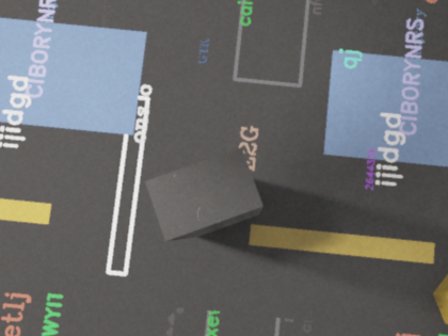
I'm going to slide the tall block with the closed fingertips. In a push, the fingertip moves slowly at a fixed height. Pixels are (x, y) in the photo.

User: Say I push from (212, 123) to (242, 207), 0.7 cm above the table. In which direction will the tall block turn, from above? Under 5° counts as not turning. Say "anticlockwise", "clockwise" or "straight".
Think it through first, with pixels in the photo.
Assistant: In the photo, it goes mostly down.
The center of mass is at (214, 201). Projected to the push's height, it's at (220, 206).
The push's line passes right of the center of mass.
Pushing down, right of the center of mass, turns it clockwise.
Answer: clockwise
